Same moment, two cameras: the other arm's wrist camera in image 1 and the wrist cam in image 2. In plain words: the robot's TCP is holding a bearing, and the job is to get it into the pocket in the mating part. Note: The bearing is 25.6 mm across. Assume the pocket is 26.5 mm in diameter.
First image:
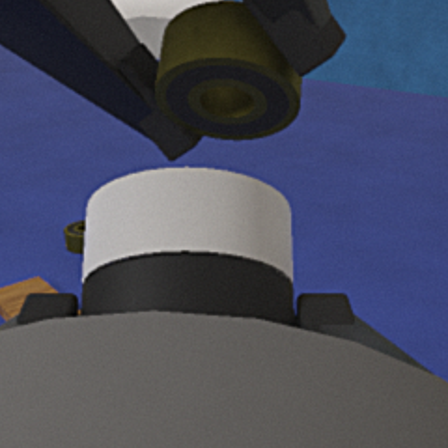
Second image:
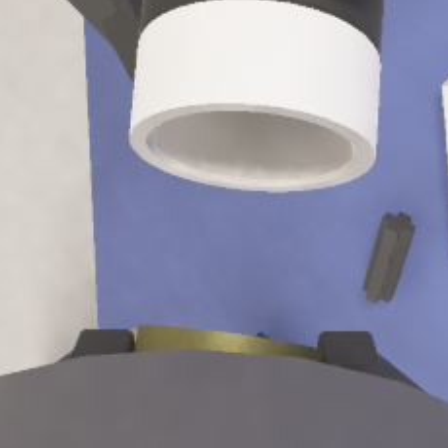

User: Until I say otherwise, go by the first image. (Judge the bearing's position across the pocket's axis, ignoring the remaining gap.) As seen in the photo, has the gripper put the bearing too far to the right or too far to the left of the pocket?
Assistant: It has put it too far to the right.
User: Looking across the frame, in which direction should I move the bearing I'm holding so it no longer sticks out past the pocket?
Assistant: To the left.
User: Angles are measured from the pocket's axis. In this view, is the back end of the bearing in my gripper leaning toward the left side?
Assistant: No
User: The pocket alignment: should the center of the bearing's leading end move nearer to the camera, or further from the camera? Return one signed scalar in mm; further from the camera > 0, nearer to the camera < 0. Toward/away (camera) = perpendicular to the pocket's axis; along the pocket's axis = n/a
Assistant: -4.1
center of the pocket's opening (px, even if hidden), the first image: [189, 216]
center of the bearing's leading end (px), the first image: [227, 102]
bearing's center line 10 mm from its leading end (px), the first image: [232, 55]
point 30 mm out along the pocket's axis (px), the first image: [191, 59]
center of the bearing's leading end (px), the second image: [231, 338]
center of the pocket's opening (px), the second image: [252, 153]
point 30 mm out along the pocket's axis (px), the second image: [235, 378]
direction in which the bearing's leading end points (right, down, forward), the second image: [0.13, -0.99, 0.07]
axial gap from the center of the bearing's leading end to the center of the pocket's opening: 23.9 mm
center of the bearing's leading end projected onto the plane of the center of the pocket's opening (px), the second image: [244, 171]
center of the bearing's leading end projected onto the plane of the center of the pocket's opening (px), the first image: [228, 227]
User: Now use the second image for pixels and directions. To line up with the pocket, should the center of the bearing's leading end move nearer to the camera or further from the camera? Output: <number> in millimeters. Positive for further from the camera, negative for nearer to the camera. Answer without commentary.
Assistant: -7.5
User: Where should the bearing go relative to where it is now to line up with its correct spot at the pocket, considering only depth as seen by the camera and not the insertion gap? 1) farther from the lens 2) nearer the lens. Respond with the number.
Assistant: 2
